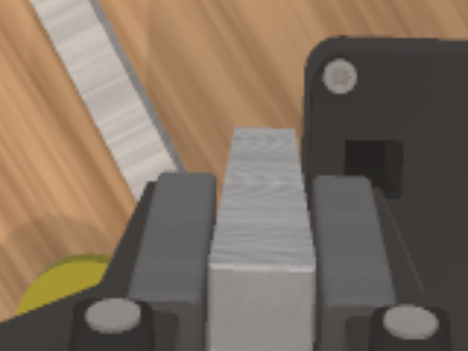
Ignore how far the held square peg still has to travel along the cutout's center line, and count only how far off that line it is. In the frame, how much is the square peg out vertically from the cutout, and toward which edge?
5.0 mm, toward the top edge
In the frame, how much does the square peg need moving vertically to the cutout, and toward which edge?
5.0 mm, toward the bottom edge
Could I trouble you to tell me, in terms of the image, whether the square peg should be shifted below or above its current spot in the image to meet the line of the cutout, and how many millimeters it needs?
Below, 5.0 mm
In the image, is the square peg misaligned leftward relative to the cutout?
Yes
